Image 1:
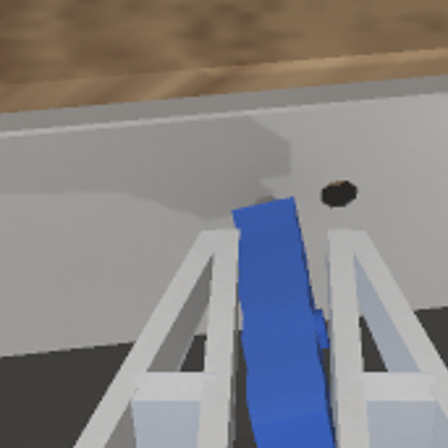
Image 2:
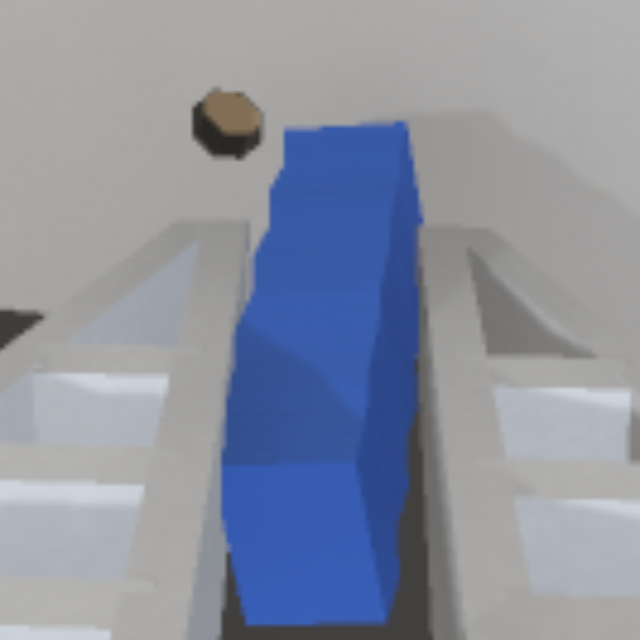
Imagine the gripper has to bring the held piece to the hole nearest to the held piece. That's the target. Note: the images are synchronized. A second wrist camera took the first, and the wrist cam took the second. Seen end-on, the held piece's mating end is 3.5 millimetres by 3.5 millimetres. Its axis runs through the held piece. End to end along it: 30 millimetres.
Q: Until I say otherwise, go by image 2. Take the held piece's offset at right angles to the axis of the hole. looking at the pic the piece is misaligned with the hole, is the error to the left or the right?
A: to the right
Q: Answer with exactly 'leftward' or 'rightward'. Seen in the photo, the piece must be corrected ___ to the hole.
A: leftward
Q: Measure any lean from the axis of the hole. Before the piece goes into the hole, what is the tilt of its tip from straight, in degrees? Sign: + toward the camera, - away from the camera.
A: +8°
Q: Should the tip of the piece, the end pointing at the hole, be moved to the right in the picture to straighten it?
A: Yes
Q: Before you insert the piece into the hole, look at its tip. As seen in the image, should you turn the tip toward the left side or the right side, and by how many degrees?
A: The right side, 3 degrees
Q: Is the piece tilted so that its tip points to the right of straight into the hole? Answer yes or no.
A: no
